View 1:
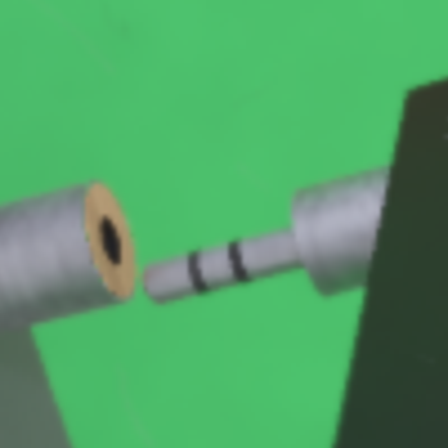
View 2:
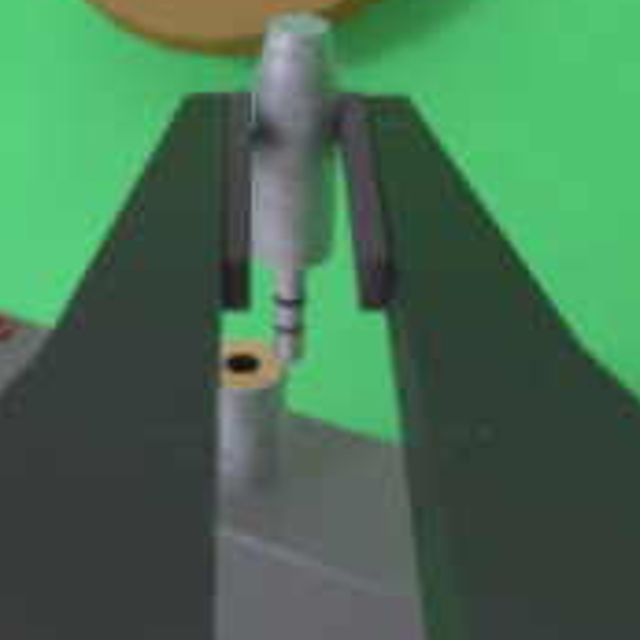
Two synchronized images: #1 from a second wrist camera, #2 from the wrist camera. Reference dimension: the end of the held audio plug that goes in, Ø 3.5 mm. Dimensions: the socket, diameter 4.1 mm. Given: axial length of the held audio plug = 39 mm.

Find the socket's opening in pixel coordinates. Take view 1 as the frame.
x=110, y=241
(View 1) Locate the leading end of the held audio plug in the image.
x=147, y=285
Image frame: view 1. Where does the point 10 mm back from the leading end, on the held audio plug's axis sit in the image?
x=264, y=255
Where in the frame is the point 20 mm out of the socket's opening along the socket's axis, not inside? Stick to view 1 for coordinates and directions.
x=350, y=177
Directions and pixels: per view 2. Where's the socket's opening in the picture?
x=242, y=364
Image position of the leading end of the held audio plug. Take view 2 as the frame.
x=288, y=358
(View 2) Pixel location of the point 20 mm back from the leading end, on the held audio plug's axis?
x=293, y=197
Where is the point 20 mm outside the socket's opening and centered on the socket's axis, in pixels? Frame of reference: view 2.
x=245, y=204
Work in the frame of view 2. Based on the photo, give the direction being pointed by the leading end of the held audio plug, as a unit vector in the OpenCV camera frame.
[-0.03, 0.91, 0.42]
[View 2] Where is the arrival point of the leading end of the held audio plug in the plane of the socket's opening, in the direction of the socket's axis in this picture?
x=287, y=365
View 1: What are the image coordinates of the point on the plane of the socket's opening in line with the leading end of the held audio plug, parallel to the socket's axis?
x=136, y=288
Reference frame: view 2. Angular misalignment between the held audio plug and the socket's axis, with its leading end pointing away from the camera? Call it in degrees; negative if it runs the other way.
0
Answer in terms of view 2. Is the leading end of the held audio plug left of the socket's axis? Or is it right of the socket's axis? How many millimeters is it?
5.0 mm right
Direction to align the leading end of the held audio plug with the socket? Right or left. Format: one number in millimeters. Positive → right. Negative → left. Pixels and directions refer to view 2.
-5.0
